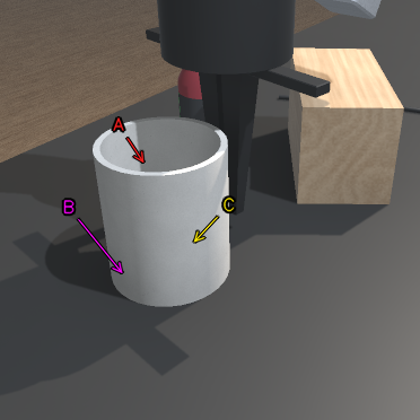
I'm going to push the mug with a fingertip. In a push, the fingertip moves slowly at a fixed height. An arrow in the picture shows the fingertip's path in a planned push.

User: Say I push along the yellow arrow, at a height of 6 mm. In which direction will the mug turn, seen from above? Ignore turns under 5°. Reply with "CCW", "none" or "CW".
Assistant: CW
